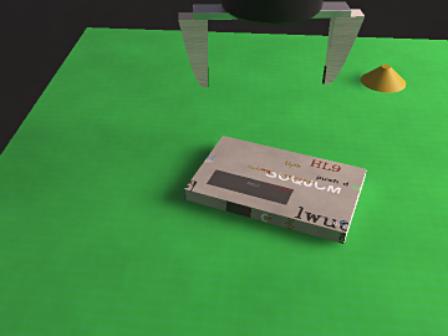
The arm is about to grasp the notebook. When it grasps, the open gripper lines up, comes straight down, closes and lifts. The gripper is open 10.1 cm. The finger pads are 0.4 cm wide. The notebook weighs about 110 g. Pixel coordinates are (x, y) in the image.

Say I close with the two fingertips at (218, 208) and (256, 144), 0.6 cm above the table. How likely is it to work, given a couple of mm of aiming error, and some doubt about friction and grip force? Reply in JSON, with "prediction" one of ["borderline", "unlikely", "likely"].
{"prediction": "likely"}
